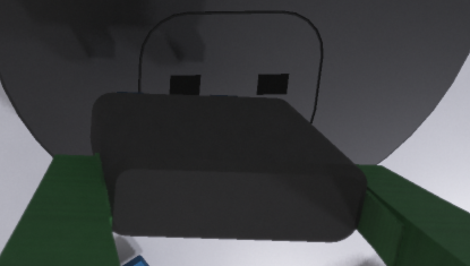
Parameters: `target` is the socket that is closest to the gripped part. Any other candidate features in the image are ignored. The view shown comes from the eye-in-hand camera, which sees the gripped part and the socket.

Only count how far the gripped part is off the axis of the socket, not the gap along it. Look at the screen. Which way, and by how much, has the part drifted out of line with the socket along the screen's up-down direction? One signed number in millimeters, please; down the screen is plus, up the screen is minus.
+1 mm

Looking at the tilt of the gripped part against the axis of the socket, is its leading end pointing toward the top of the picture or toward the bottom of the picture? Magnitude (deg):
0 degrees

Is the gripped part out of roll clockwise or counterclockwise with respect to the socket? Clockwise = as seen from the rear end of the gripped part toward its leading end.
clockwise

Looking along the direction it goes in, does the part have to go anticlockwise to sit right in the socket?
Yes
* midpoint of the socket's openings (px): (228, 84)
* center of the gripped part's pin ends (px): (175, 101)
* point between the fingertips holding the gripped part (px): (214, 174)
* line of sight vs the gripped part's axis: 19 degrees
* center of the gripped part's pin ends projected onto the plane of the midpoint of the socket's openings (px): (167, 87)
